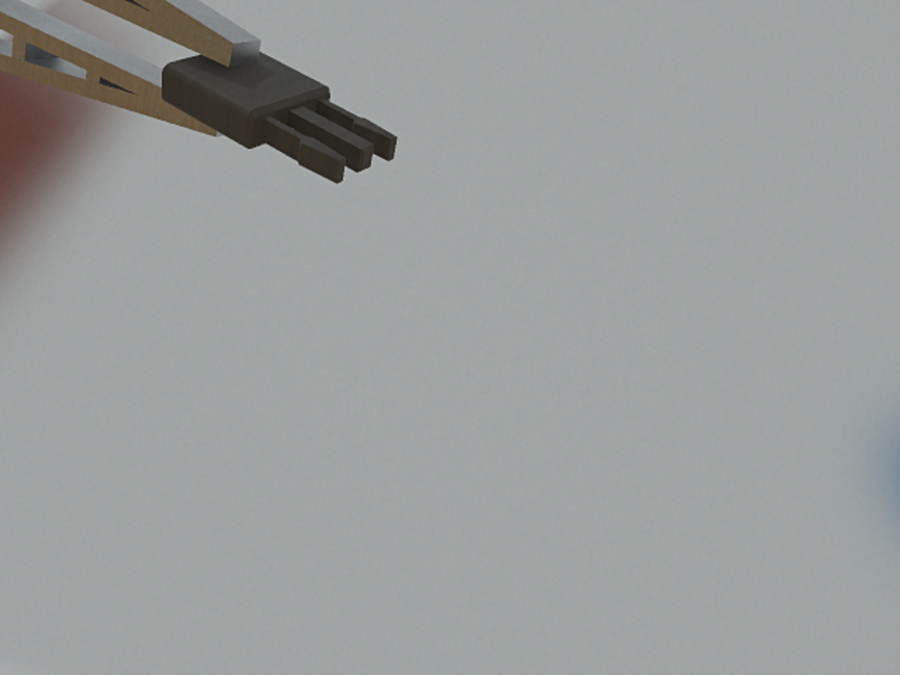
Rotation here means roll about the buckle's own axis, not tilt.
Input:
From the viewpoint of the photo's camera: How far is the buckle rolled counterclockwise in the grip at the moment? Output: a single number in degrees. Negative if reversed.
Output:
10
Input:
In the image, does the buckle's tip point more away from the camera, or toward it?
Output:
Toward
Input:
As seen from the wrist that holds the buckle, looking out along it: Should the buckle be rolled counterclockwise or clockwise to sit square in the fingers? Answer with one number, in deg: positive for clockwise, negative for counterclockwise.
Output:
-10
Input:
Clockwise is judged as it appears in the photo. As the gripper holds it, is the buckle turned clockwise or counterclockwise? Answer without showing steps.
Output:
Counterclockwise
